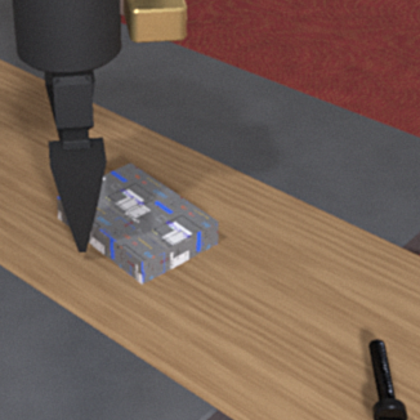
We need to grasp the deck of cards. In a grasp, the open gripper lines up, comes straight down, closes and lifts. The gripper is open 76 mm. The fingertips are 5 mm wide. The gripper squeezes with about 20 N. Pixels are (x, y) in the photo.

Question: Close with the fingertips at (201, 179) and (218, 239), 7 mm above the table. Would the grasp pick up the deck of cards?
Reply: No
